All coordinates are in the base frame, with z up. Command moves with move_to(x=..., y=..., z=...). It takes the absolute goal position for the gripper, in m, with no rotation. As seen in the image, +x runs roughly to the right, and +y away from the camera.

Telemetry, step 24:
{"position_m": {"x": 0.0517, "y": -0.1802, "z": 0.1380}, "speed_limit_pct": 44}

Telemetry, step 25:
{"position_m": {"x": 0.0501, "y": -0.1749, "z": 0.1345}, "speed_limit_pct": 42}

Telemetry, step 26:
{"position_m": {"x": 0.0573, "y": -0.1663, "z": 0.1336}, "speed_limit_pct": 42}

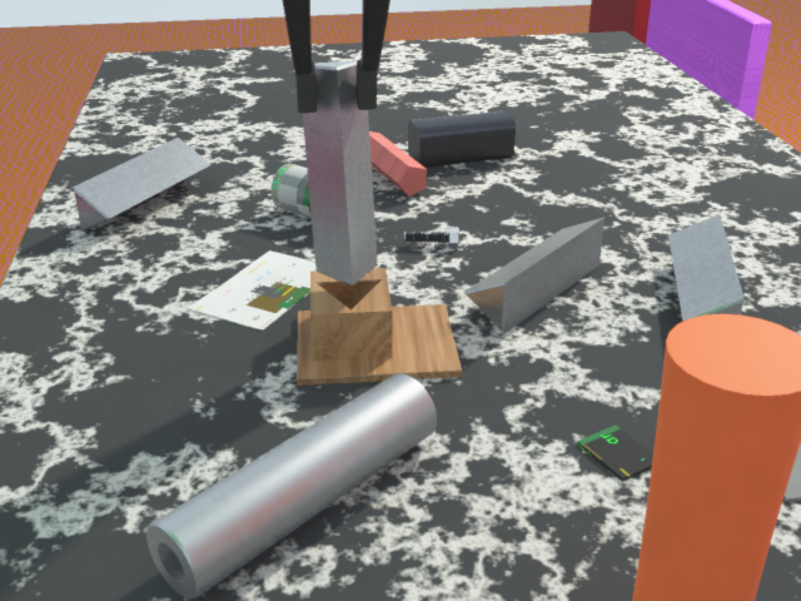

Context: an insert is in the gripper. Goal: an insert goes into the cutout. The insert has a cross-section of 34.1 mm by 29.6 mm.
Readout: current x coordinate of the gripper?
0.0573

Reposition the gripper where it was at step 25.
move_to(x=0.0501, y=-0.1749, z=0.1345)

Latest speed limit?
42%
